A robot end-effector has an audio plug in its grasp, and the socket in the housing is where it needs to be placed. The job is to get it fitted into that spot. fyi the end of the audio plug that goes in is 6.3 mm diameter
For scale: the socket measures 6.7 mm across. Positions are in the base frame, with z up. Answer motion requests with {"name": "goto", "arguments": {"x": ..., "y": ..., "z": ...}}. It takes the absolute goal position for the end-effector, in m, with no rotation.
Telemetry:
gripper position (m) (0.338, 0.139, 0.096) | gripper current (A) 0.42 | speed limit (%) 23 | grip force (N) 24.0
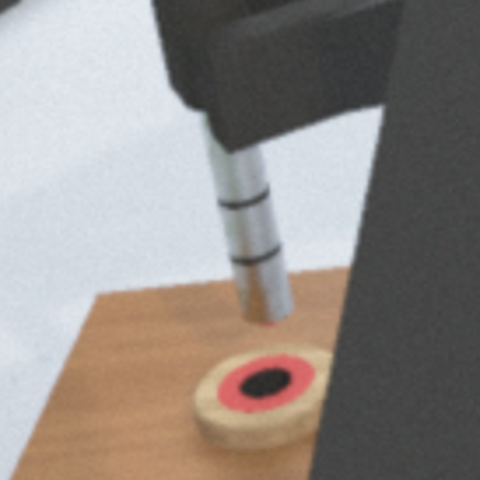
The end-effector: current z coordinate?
0.096
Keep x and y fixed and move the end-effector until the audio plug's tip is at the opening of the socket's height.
{"name": "goto", "arguments": {"x": 0.338, "y": 0.139, "z": 0.088}}
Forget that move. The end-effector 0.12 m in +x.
{"name": "goto", "arguments": {"x": 0.458, "y": 0.139, "z": 0.096}}
